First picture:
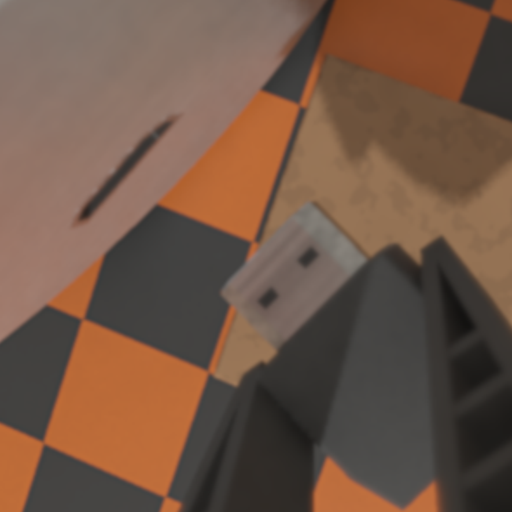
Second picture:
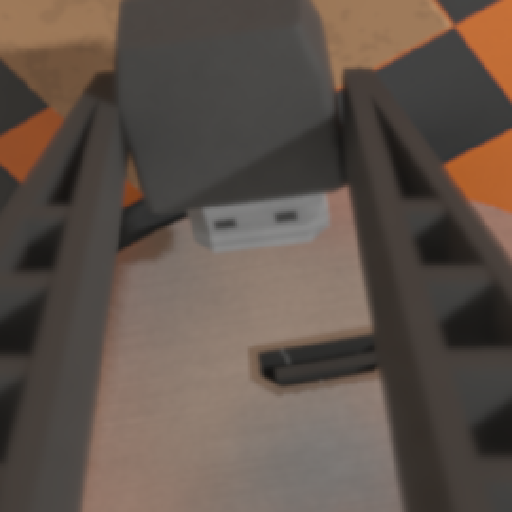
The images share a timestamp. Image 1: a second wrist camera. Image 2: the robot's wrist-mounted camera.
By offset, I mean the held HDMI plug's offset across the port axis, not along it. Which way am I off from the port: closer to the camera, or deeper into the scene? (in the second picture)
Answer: Deeper into the scene.
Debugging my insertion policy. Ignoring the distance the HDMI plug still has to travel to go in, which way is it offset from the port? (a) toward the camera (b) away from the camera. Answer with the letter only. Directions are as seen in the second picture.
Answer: b
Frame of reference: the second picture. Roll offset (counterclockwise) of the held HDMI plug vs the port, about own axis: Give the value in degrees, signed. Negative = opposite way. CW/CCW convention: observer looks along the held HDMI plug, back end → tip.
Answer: -3
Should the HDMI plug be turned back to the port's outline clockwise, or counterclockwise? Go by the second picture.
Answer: counterclockwise
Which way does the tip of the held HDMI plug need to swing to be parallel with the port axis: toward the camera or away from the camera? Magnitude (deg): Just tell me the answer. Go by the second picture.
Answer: Toward, 1 degree
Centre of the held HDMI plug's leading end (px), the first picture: [265, 246]
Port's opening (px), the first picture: [121, 171]
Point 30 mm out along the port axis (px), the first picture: [326, 375]
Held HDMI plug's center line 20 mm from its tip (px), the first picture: [397, 381]
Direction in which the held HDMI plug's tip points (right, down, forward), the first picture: [-0.70, -0.71, 0.08]
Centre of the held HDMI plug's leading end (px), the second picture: [262, 232]
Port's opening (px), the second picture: [325, 360]
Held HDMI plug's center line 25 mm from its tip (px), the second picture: [216, 49]
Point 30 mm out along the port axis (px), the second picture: [276, 161]
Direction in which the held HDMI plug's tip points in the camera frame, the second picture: [0.19, 0.79, 0.58]
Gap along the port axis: 16 mm
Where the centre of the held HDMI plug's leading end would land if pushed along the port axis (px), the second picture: [288, 329]
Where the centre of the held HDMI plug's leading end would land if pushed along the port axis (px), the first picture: [160, 143]
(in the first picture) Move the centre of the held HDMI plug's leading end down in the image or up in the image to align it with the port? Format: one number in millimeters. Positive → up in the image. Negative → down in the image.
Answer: -5
